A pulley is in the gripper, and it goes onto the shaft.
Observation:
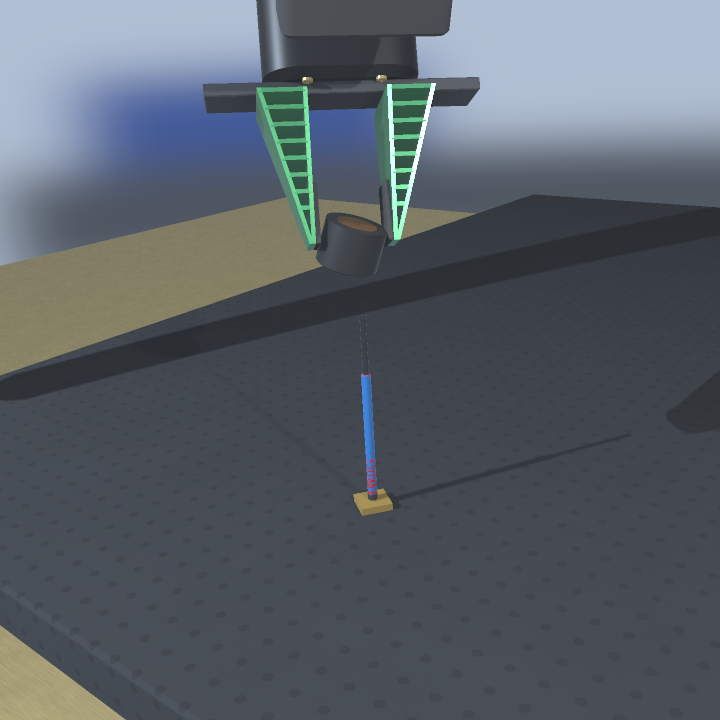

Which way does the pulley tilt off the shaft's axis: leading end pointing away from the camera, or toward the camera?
away
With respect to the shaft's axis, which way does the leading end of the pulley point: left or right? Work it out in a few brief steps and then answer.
Leading end at x=345, y=265
20 mm back along its center line: x=356, y=226
If it were straight, that would be at x=342, y=224
The difference has a component of 13.4 px right
At about 2.15 px/mm, that's 13.4 / 2.15 = 6.2 mm
Its rear end leans asin(6.2 / 20) = 18° that way, so its leading end points left
=> left
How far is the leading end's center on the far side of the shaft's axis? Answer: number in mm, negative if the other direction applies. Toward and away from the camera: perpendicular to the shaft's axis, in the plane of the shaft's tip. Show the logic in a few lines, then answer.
Leading end at x=345, y=265, shaft at x=362, y=314
Gap along the axis ≈ 25.9 mm
Pushed straight on, it lands at x=348, y=317
Its miss has a component of 2.1 px toward the camera
Scale that way ≈ 0.62 px/mm
Offset = 2.1 / 0.62 = 3.4 mm
=> -3.4
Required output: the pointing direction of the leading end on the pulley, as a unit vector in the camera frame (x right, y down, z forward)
[-0.26, 0.88, 0.40]
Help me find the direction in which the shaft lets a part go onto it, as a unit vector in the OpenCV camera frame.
[0.05, 0.93, 0.35]
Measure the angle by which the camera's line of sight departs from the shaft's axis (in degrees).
72
